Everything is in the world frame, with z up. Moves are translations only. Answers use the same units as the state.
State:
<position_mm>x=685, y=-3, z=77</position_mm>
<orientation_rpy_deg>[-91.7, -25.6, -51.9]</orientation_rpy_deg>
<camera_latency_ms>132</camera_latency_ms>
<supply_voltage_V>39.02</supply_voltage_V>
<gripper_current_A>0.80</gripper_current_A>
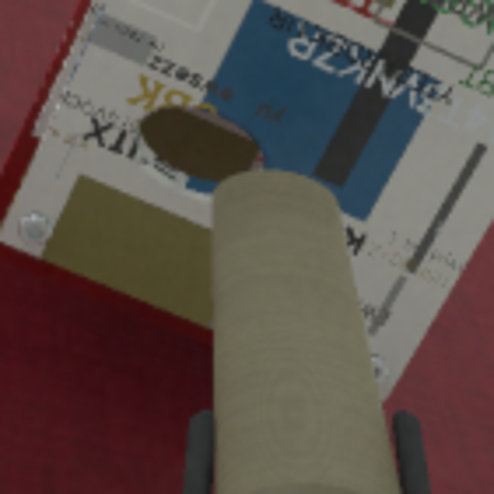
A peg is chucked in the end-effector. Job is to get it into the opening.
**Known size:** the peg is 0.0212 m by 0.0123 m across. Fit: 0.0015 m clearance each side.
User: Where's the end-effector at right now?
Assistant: x=685, y=-3, z=77
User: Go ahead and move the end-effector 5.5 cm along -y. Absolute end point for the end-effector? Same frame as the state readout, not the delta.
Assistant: x=685, y=-58, z=77
